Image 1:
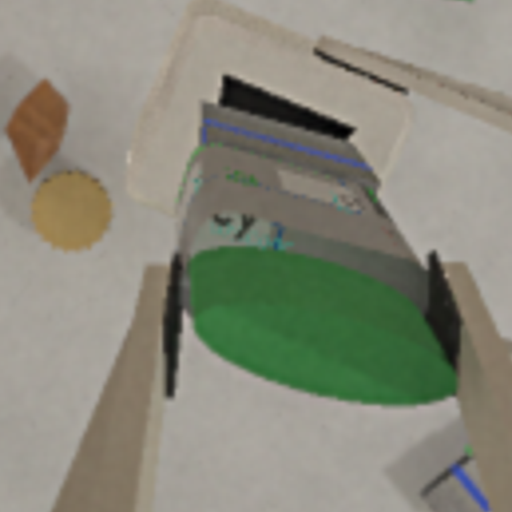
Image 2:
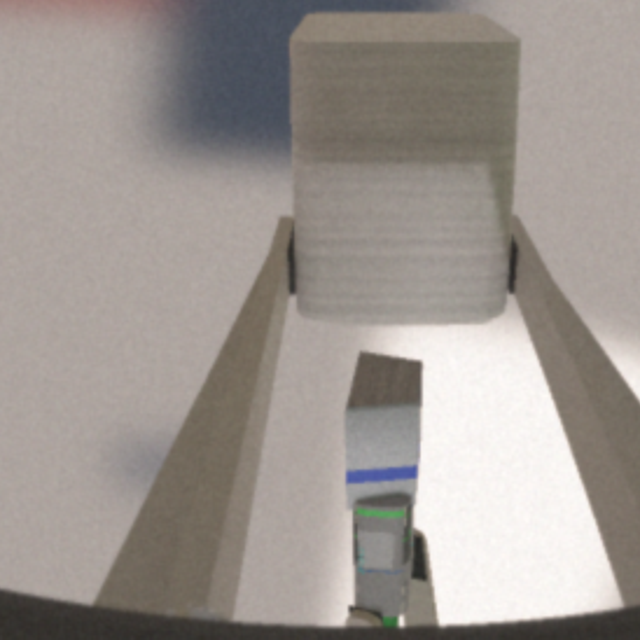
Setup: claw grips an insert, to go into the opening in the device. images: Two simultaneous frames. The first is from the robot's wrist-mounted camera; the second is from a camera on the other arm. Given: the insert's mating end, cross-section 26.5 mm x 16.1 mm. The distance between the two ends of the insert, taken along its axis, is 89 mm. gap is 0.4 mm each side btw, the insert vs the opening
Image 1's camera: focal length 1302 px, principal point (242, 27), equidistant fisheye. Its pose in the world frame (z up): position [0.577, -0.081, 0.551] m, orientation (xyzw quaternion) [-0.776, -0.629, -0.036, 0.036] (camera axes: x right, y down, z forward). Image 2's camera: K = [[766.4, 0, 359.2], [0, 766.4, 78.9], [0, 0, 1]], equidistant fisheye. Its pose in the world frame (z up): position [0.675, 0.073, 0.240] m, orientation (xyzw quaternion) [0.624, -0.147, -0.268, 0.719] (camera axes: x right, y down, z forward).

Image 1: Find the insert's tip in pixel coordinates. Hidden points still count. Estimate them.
(263, 166)
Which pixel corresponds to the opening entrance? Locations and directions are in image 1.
(273, 141)
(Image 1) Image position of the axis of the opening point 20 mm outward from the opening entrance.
(281, 162)
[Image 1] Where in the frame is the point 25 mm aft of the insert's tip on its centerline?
(276, 202)
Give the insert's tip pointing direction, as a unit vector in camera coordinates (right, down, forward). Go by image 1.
[-0.06, -0.11, 0.99]
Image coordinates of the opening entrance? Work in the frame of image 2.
(387, 276)
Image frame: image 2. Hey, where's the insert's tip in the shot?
(386, 378)
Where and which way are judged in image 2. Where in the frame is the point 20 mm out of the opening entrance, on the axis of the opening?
(386, 356)
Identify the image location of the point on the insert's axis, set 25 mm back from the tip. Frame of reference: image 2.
(386, 462)
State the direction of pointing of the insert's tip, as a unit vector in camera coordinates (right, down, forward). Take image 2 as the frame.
[-0.01, -0.99, -0.17]
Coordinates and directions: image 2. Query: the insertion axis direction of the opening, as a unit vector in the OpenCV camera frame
[0.00, -0.98, -0.18]
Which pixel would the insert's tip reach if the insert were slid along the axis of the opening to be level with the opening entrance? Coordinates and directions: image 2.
(388, 268)
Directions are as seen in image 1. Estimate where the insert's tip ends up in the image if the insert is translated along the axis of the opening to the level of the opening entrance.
(254, 135)
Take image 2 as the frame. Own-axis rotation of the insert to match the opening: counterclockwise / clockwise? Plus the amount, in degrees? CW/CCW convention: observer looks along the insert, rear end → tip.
6 deg clockwise
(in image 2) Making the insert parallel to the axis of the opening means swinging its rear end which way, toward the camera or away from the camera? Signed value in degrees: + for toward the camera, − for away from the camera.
-1
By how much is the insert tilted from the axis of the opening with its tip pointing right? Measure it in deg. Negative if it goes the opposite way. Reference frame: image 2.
-1
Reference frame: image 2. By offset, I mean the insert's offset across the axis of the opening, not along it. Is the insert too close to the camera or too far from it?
Too far
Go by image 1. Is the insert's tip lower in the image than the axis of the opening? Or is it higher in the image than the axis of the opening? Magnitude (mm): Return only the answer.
1 mm higher
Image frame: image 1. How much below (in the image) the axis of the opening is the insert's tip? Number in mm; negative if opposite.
-1
